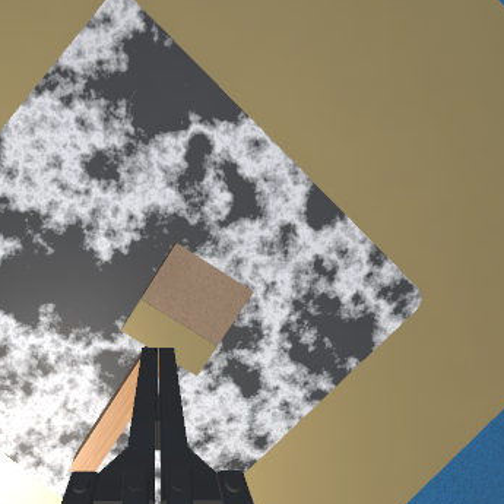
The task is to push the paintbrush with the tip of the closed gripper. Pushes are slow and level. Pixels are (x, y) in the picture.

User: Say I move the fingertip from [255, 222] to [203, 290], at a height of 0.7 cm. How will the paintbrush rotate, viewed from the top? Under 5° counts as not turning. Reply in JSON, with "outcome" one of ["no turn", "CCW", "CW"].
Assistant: {"outcome": "no turn"}
